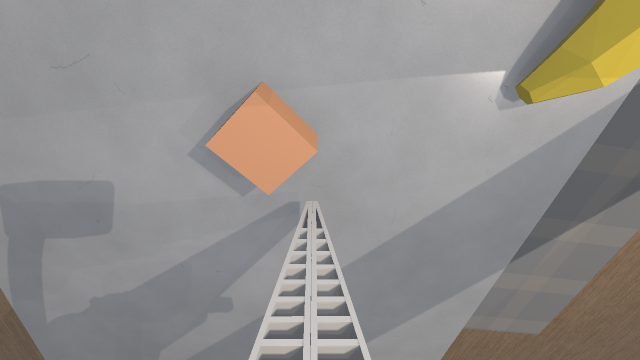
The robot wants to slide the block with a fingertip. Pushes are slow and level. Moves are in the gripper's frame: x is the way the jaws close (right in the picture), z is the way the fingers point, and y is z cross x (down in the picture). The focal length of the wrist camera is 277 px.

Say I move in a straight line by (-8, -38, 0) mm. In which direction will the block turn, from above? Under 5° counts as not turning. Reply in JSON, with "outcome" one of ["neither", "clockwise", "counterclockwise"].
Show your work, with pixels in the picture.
The push goes from (312, 212) to (297, 151).
In the picture, it goes mostly up.
The center of mass is at (265, 139).
The push's line passes right of the center of mass.
Pushing up, right of the center of mass, turns it counterclockwise.
Answer: {"outcome": "counterclockwise"}

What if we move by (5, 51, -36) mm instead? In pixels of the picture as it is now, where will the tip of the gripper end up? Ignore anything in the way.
(320, 327)

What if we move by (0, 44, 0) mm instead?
(311, 266)

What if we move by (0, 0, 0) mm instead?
(312, 212)

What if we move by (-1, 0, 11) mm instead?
(310, 202)

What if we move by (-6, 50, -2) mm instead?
(302, 276)

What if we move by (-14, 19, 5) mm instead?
(289, 232)
